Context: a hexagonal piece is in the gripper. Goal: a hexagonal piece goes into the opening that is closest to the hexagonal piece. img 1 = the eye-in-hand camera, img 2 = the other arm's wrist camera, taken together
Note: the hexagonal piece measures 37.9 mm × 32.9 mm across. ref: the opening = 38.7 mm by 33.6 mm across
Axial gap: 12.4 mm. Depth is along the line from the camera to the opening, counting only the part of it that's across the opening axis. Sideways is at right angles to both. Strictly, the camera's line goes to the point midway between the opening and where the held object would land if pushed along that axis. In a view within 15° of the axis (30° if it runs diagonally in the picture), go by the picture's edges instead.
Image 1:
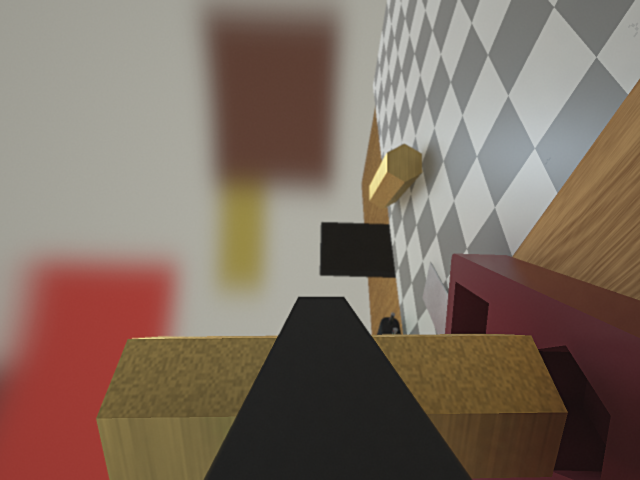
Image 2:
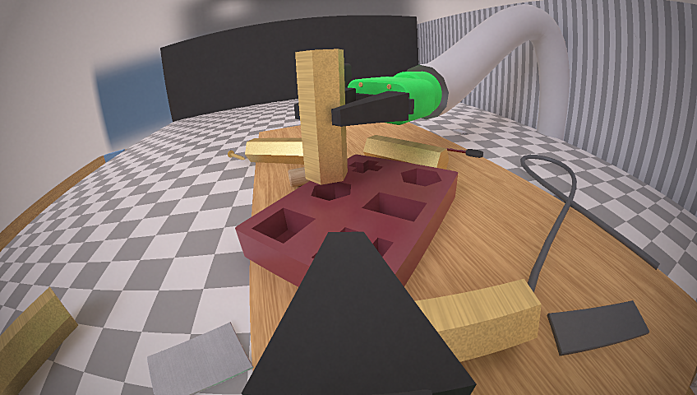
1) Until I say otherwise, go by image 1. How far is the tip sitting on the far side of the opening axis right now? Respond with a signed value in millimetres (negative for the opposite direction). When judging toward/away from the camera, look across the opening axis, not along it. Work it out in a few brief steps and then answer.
Image 1: tip at (519, 395), opening at (556, 409)
Image 2: tip at (326, 175), opening at (331, 190)
Let g be the gap along the axis, d the offset away from image 1's camera, and s the offset downward in image 1
s ≈ -3.3 mm
In image 1 it looks 8.1 mm out along the axis: 0.84 g + 0.54 d + 0.01 s = 8.1
In image 2 it looks 13.2 mm out along the axis: 0.9 g - 0.44 d - 0.05 s = 13.2
Solving: g = 12.4 mm, d = -4.2 mm
=> -4.2
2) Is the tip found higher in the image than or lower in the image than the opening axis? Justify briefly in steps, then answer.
Tip at (519, 395), opening at (556, 409)
Gap along the axis ≈ 12.4 mm
Pushed straight in, it lands at (563, 396)
Its miss has a component of 13.2 px up in the image
Scale that way ≈ 4.02 px/mm
Offset = 13.2 / 4.02 = 3.3 mm
=> higher
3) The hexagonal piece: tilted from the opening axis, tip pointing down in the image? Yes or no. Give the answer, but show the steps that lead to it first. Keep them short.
Tip at (519, 395)
50 mm back along its center line: (340, 397)
If it were straight, that would be at (340, 390)
The difference has a component of 6.9 px down in the image
At about 3.96 px/mm, that's 6.9 / 3.96 = 1.7 mm
Its rear end leans asin(1.7 / 50) = 2° that way, so its tip points up in the image
=> no
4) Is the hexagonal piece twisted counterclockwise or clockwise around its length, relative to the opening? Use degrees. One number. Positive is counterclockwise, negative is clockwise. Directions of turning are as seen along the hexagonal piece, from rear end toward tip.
-8
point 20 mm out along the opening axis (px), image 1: (487, 407)
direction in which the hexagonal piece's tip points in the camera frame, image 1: [1.00, 0.00, 0.02]
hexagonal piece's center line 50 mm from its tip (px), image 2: (323, 118)
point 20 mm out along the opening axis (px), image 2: (329, 168)
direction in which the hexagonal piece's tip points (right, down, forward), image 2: [0.03, 0.89, 0.46]
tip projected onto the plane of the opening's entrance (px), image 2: (328, 188)
